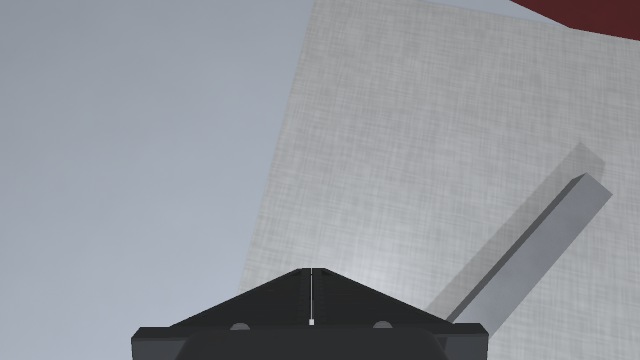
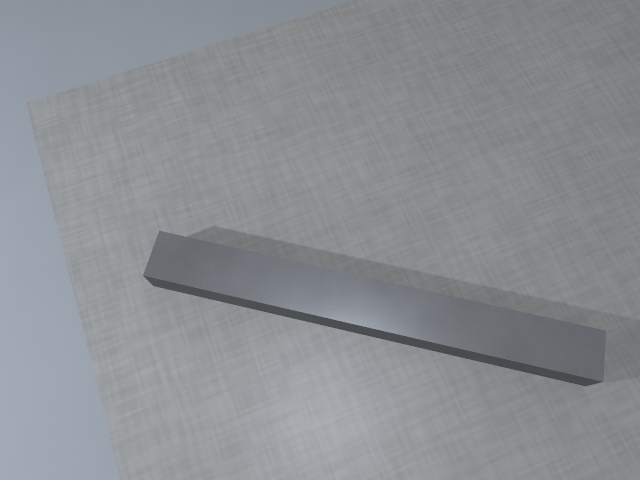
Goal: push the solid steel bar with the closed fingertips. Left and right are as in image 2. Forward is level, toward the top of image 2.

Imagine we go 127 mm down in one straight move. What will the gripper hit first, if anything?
Nothing
